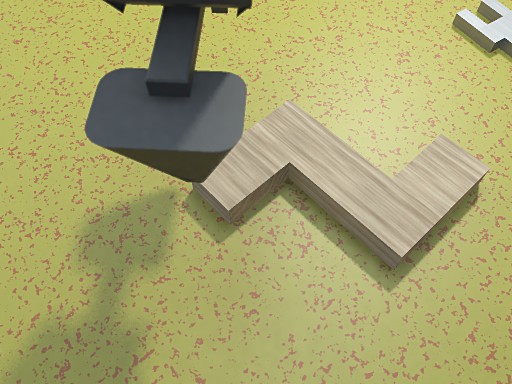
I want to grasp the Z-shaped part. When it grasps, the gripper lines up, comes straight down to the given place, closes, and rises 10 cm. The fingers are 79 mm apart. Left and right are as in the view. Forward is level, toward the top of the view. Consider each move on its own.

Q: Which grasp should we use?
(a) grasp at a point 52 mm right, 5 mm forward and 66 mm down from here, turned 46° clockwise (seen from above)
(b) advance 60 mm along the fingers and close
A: (a)
